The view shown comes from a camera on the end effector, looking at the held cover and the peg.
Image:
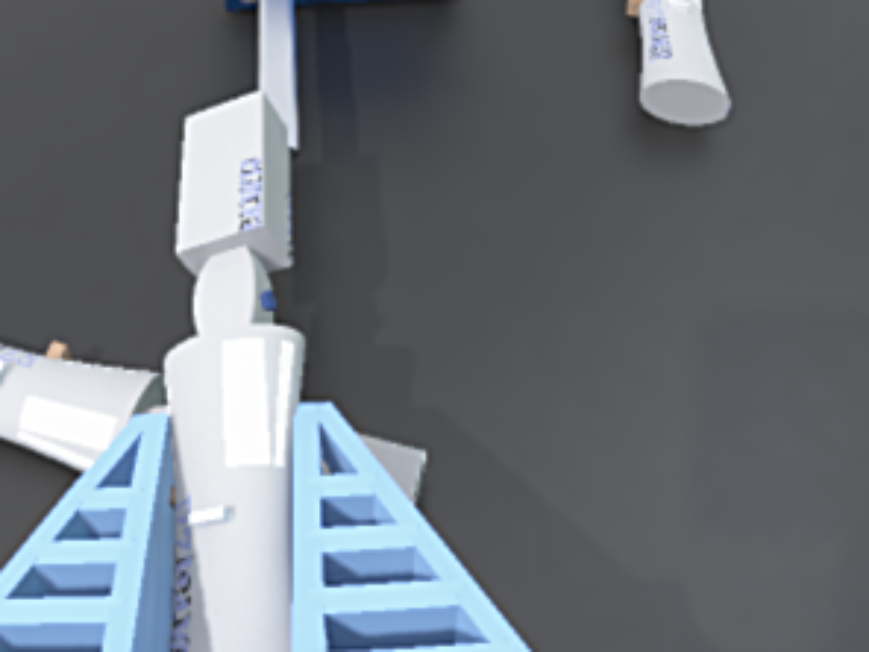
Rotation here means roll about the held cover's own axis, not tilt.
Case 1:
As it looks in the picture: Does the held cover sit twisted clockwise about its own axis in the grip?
no
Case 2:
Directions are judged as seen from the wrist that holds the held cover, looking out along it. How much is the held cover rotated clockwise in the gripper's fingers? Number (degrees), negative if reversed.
-19
